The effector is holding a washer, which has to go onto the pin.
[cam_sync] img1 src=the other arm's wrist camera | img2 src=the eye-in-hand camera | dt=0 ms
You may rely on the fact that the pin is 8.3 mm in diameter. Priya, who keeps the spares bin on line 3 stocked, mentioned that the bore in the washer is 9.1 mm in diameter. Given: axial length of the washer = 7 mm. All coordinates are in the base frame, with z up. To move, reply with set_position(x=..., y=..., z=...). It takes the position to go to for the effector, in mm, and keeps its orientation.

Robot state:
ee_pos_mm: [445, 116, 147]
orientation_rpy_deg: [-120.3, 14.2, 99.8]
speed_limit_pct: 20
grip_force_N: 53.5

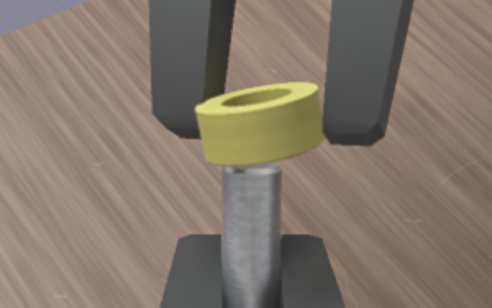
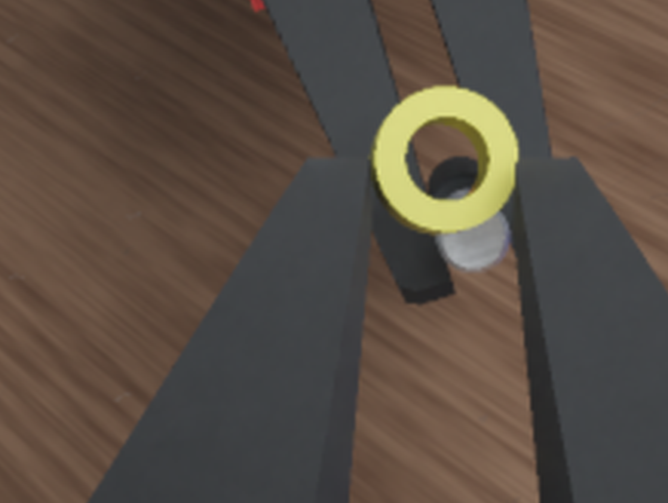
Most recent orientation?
[-120.3, 14.2, 99.8]
